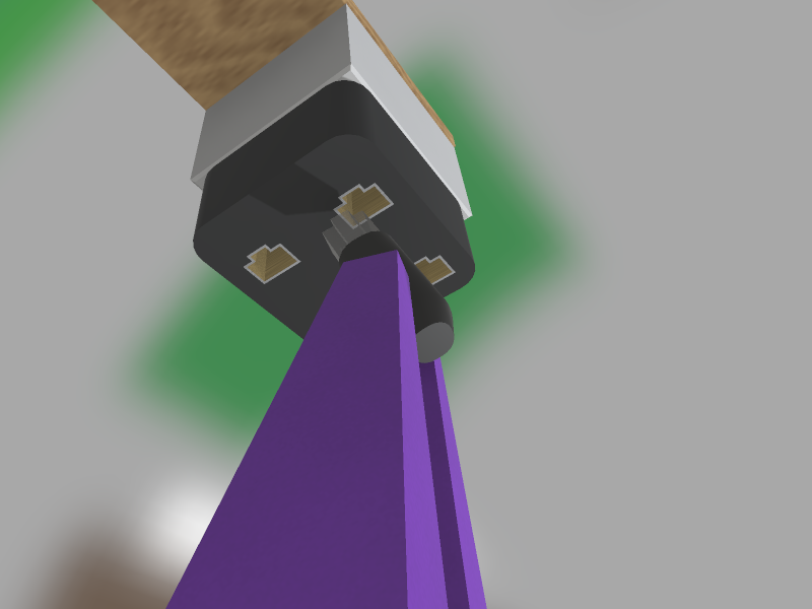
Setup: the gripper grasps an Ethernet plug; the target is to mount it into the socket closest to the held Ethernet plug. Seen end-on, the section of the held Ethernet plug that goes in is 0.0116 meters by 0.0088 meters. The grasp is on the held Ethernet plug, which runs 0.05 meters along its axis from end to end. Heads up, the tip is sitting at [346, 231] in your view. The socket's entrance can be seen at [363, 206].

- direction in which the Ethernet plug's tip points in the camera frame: [-0.41, -0.52, 0.75]
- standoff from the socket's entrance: 7.1 mm
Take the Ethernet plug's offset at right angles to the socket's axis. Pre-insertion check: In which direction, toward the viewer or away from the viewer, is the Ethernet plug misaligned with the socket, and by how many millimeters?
Away from the viewer, 2.1 mm
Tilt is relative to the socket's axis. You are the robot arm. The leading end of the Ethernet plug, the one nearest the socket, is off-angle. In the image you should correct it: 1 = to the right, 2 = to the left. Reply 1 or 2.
1
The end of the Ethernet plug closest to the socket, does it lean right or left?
It leans left.
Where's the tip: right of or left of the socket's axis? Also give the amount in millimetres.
4.7 mm left
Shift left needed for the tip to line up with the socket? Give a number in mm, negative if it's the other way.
-4.7
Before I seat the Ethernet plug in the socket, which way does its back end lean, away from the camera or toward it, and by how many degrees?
Toward the camera, by 10 degrees.
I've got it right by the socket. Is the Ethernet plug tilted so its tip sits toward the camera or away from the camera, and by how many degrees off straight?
Tip away from the camera, 10°
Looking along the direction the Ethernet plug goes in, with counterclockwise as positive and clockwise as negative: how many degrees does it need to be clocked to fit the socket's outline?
17°
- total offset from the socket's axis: 5.2 mm
